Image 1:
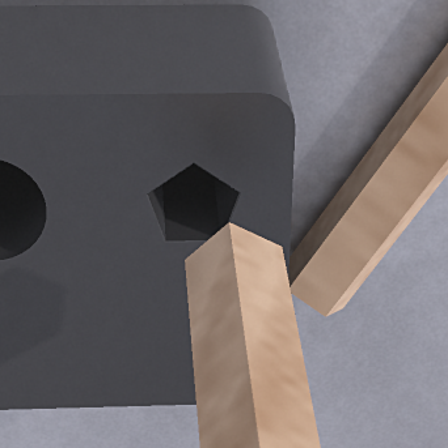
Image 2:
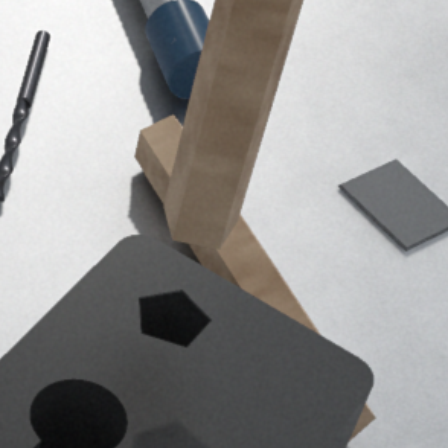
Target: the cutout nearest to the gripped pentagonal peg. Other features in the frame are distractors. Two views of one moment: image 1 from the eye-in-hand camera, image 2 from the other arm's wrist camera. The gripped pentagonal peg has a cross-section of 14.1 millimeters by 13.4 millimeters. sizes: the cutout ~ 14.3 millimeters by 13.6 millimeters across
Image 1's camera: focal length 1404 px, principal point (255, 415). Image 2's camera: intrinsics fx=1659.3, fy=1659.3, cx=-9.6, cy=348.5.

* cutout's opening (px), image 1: (193, 207)
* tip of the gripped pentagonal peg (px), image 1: (235, 266)
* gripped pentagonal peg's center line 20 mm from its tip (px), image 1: (245, 343)
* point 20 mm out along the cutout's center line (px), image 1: (199, 273)
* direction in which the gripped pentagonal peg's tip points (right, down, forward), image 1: [-0.08, -0.60, 0.80]
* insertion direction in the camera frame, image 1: [-0.08, -0.60, 0.80]
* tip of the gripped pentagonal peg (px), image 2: (199, 222)
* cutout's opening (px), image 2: (172, 317)
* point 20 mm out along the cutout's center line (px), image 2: (191, 246)
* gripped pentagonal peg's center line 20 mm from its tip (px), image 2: (221, 142)
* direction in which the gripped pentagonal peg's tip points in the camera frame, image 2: [-0.09, 0.64, 0.77]
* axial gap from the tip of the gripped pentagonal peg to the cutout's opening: 21 mm
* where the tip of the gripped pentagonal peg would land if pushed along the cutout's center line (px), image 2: (178, 298)
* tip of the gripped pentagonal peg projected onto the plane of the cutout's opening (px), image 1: (225, 197)
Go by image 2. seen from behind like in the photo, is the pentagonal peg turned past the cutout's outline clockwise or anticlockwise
anticlockwise
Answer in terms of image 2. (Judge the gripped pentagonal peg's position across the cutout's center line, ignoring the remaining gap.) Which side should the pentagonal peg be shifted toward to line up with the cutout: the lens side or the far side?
the lens side
